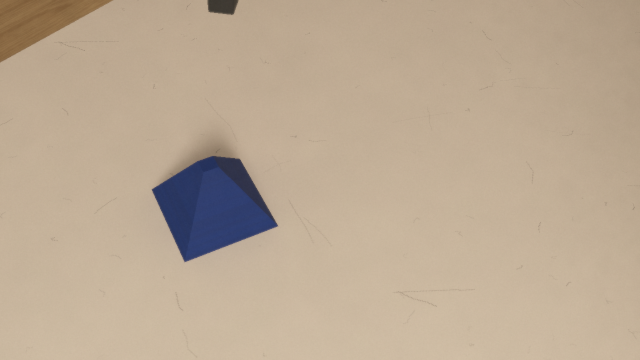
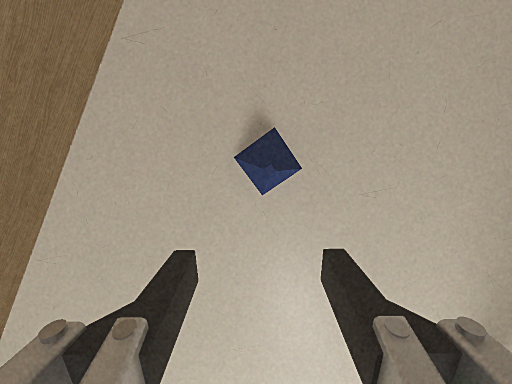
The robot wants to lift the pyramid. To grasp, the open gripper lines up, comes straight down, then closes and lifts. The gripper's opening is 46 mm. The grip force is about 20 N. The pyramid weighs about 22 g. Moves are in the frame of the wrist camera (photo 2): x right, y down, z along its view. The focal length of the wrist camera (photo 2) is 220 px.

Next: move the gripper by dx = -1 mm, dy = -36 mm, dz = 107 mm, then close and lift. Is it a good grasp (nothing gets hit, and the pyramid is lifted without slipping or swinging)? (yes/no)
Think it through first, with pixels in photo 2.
Open fingertips: (229, 182) and (283, 181)
Their height above the table: 15 mm
Way in: a finger hits the pyramid at (283, 174).
Answer: no
